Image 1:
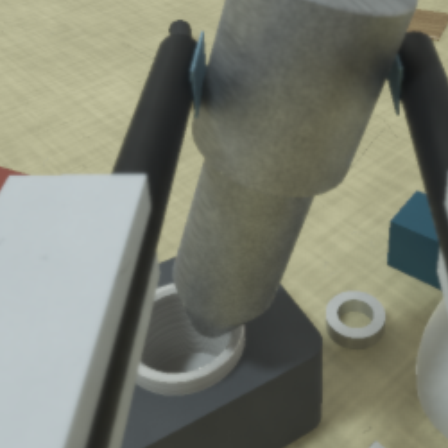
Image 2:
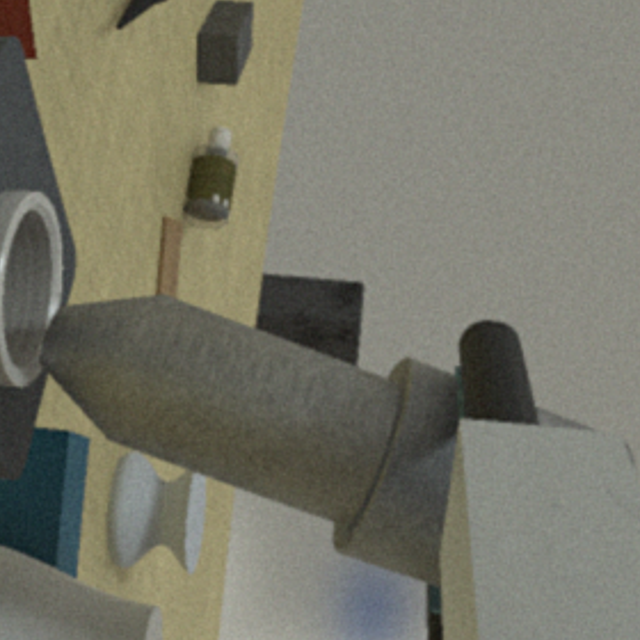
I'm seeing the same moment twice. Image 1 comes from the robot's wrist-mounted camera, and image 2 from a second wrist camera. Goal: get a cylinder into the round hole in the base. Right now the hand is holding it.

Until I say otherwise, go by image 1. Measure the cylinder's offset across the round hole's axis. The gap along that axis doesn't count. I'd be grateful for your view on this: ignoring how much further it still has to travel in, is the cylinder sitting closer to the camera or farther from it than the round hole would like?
closer
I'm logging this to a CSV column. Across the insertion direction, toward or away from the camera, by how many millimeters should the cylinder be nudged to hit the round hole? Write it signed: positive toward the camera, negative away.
-2
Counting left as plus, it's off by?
-8 mm
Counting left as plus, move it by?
8 mm
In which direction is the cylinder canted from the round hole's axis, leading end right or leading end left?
Left
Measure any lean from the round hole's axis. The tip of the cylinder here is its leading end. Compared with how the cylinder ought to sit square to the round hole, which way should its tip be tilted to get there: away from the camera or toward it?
Toward it
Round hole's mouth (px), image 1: (181, 326)
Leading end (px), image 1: (210, 320)
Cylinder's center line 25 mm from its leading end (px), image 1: (233, 253)
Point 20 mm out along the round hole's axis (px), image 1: (175, 271)
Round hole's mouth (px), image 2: (33, 289)
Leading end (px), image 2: (50, 334)
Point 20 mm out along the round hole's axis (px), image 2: (145, 298)
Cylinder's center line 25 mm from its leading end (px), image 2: (183, 385)
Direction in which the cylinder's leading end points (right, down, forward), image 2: [-0.92, -0.35, -0.17]
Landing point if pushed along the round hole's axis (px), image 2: (34, 333)
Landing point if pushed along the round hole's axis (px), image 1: (211, 328)
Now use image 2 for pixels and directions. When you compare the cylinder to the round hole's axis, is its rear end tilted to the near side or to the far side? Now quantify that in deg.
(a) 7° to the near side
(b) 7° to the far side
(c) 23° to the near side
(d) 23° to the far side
b
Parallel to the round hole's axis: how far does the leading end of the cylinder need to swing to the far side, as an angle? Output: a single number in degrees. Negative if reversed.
7
